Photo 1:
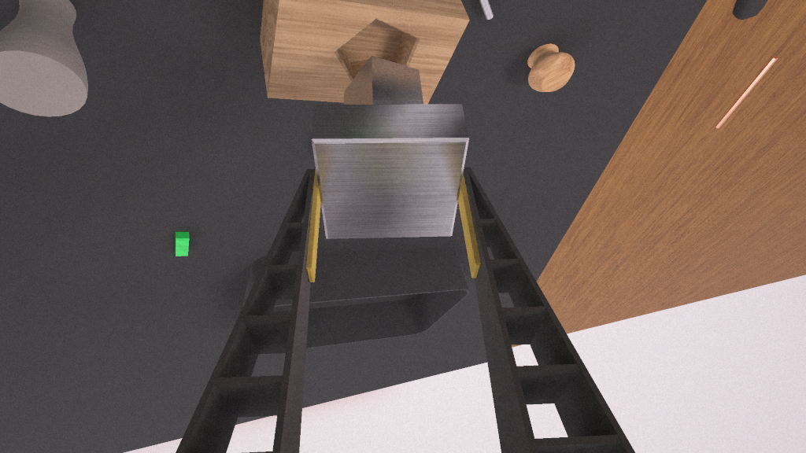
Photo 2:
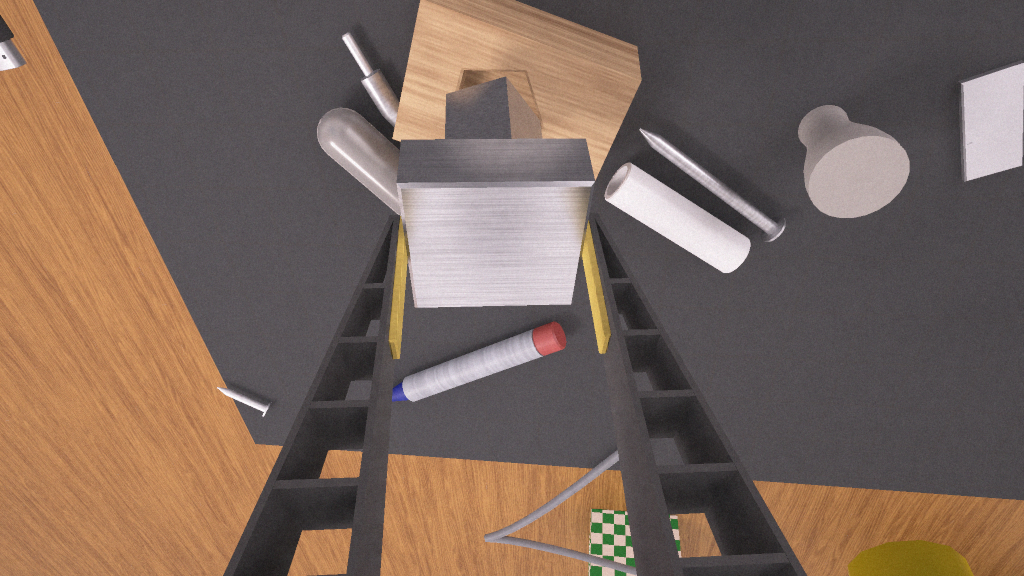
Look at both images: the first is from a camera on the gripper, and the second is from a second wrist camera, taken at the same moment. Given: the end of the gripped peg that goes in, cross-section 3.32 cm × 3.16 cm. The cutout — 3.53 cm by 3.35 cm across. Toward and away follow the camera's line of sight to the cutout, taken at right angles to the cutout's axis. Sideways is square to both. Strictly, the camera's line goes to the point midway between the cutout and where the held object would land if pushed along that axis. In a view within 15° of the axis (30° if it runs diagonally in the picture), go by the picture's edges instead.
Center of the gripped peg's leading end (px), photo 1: [385, 91]
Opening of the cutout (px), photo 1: [378, 56]
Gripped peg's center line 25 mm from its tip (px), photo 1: [386, 127]
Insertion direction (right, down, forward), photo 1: [-0.23, -0.86, 0.46]
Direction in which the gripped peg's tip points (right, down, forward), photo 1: [-0.05, -0.77, 0.64]
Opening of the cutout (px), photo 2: [494, 113]
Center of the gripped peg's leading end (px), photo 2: [489, 120]
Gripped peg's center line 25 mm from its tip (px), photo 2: [491, 166]
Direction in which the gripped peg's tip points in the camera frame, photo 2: [-0.05, -0.77, 0.64]
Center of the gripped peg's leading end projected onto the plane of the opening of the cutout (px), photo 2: [496, 102]
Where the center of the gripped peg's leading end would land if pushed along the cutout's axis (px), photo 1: [377, 63]
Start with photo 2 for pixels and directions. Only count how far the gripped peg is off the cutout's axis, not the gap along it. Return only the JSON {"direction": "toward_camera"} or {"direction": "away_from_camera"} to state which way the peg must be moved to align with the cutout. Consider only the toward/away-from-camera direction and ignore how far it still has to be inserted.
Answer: {"direction": "away_from_camera"}
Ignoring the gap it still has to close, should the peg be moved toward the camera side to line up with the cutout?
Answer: No
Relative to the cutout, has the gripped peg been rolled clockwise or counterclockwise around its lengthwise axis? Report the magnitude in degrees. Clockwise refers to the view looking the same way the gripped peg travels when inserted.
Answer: 15.4 degrees counterclockwise
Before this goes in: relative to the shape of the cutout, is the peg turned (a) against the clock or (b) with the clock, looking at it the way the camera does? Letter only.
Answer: a
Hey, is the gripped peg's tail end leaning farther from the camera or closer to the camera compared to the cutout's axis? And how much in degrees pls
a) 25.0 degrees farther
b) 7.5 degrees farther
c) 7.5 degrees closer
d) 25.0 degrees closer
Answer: b
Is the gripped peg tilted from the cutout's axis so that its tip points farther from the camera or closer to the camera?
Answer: Closer
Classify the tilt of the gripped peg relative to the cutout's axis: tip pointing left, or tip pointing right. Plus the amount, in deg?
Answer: 13.6 degrees left
